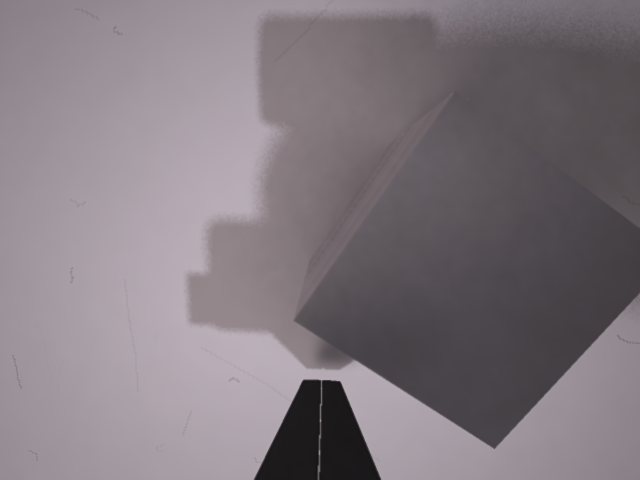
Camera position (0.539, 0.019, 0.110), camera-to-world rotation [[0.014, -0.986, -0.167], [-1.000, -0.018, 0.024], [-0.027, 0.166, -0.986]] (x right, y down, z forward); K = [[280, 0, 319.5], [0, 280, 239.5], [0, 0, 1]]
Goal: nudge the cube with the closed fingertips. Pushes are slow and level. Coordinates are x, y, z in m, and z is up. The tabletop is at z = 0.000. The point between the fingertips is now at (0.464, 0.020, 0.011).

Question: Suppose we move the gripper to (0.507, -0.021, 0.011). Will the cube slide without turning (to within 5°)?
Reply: No

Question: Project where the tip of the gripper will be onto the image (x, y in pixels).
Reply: (434, 283)
